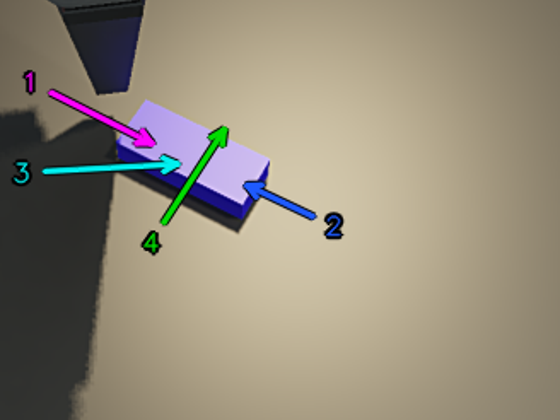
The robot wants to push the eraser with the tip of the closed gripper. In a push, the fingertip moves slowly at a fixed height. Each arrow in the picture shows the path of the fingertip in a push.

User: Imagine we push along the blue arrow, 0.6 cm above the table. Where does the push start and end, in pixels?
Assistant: From (312, 216) to (247, 185)

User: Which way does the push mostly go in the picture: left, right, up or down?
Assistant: left

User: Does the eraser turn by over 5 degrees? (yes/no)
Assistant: no
